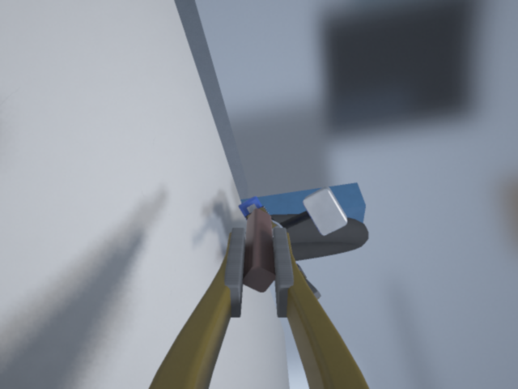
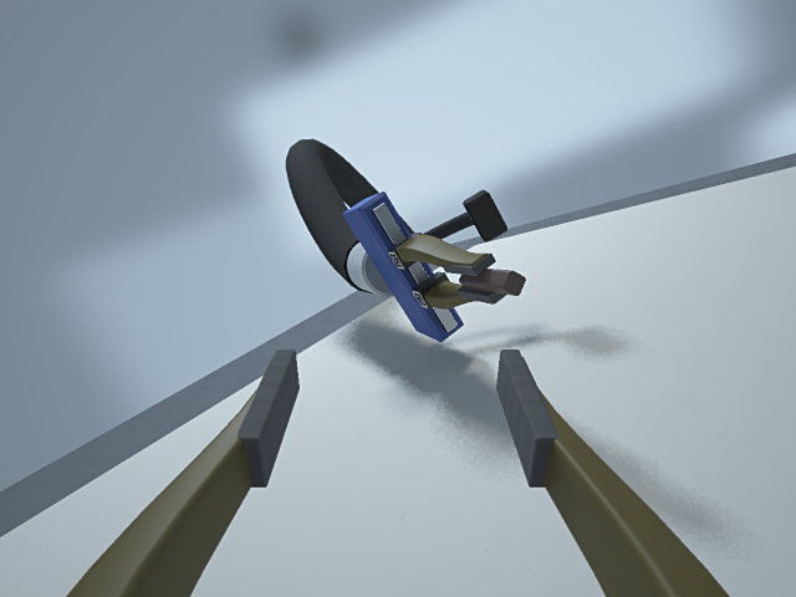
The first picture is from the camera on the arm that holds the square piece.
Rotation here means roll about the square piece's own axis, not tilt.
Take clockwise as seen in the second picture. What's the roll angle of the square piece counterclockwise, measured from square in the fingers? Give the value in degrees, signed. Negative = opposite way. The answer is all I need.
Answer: 31

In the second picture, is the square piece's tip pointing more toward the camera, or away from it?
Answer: Toward

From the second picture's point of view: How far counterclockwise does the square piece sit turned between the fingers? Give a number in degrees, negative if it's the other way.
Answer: 31

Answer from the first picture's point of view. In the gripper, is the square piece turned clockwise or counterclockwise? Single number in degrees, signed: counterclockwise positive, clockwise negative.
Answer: -31
